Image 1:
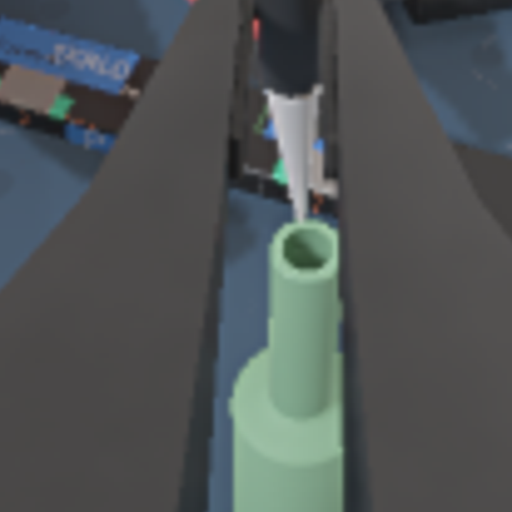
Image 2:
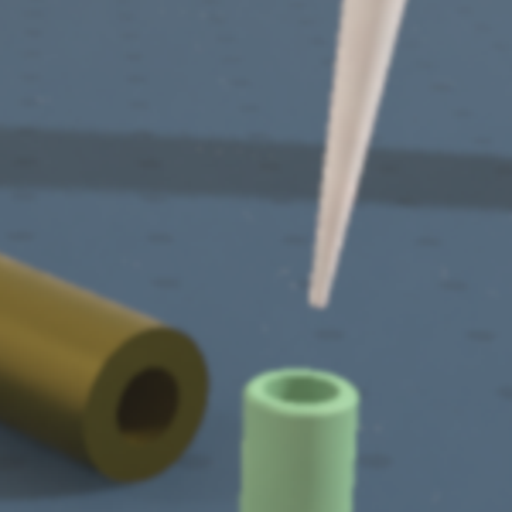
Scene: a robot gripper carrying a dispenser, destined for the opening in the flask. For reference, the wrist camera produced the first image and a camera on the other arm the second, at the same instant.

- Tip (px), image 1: [301, 216]
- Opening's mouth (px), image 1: [307, 249]
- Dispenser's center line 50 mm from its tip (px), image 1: [287, 11]
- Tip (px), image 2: [317, 304]
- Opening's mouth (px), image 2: [301, 389]
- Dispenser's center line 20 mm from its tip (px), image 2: [361, 68]
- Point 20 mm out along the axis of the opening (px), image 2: [311, 164]
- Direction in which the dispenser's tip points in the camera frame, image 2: [-0.19, 0.93, 0.32]
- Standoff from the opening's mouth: 8 mm
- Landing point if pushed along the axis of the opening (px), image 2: [312, 391]
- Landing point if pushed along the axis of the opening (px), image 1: [300, 250]
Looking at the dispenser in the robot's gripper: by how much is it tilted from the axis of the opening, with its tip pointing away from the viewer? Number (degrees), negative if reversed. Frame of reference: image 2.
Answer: -7.4
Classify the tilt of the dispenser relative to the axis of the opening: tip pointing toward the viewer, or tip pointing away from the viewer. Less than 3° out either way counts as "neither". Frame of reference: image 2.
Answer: Toward
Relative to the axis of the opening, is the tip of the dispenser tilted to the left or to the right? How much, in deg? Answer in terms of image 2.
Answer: Left, 7.6°
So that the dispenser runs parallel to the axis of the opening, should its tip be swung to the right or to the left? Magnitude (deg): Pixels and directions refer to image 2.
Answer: Right, 7.6°
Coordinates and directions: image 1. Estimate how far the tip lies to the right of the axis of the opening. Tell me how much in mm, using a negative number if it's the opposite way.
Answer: -1
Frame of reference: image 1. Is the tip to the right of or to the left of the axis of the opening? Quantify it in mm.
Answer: Left, 1 mm
